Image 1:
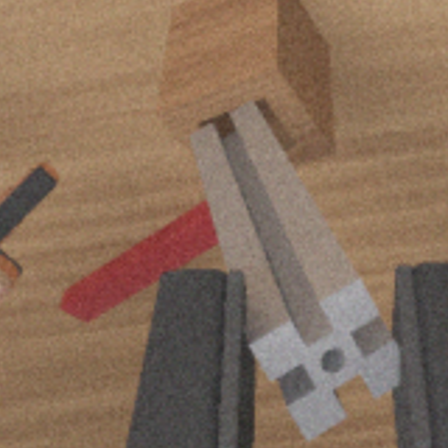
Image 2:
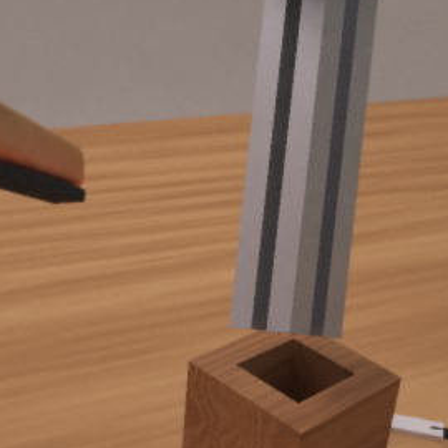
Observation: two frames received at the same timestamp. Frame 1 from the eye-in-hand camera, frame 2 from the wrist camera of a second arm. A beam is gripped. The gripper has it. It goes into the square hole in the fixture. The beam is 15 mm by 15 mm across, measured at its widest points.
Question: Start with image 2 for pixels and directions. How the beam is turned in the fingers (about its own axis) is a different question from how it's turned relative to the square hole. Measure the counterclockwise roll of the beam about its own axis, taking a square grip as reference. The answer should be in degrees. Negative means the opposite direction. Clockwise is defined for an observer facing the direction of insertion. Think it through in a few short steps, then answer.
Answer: Across its tip, its midline runs from (256, 329) to (316, 336)
Square in the fingers, that would run from (270, 331) to (301, 334)
So it's rolled about 26° counterclockwise
Final answer: +26
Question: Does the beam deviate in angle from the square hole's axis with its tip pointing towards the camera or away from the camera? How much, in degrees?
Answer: 31° towards
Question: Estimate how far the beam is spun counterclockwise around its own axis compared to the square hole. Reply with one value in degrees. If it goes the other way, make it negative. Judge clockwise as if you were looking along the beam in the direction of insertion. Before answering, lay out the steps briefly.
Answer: Across its tip, its midline runs from (256, 329) to (316, 336)
Matched to the square hole, that would run from (255, 329) to (316, 336)
So it's rolled about 2° clockwise
Final answer: -2
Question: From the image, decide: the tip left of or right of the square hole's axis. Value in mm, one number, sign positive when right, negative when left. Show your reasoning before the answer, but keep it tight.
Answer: Tip at (285, 332), square hole at (295, 369)
Gap along the axis ≈ 6.5 mm
Pushed straight in, it lands at (281, 362)
Its miss has a component of 15.1 px left
Scale that way ≈ 5.25 px/mm
Offset = 15.1 / 5.25 = 2.9 mm
Final answer: -2.9
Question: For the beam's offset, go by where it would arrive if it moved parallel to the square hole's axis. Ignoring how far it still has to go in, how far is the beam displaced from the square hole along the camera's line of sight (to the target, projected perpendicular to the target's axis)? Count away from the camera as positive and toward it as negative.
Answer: +1.9 mm
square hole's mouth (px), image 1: (248, 134)
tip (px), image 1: (237, 147)
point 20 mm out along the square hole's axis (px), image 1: (244, 207)
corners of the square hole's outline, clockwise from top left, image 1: (196, 122), (264, 97), (298, 145), (233, 168)
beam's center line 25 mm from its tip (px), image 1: (256, 189)
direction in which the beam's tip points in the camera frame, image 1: [-0.21, -0.15, 0.97]
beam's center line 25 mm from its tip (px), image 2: (299, 200)
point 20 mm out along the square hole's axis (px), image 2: (309, 275)
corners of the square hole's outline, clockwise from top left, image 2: (235, 364), (293, 338), (355, 374), (298, 403)
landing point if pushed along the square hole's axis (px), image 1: (239, 125)
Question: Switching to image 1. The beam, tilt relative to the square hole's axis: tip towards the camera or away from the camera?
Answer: away
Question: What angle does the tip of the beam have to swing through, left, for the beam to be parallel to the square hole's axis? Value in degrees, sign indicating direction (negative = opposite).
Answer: -9
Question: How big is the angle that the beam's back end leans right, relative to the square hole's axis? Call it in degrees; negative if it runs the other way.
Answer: +9
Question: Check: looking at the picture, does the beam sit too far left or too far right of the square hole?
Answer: Too far left
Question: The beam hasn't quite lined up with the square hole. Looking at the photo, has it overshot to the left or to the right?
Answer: It has overshot to the left.
